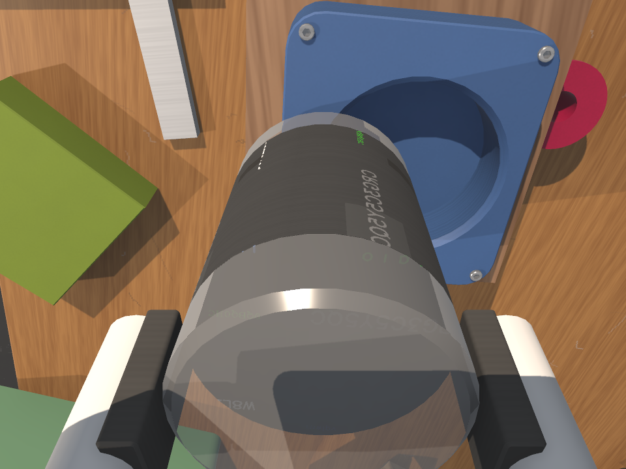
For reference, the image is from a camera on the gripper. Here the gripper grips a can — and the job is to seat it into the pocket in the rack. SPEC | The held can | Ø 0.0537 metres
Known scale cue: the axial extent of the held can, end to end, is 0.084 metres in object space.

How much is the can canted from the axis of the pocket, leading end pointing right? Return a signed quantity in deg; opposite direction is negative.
0
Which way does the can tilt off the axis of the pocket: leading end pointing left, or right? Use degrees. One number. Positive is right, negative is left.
0
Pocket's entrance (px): (410, 173)
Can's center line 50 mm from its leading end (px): (322, 293)
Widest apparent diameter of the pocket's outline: 184 px
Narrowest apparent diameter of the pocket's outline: 160 px
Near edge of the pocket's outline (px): (399, 85)
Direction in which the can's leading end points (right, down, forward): [0.01, -0.52, 0.85]
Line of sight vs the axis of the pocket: 27°
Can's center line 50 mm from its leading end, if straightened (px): (324, 294)
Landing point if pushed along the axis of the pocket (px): (323, 189)
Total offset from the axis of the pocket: 27.9 mm
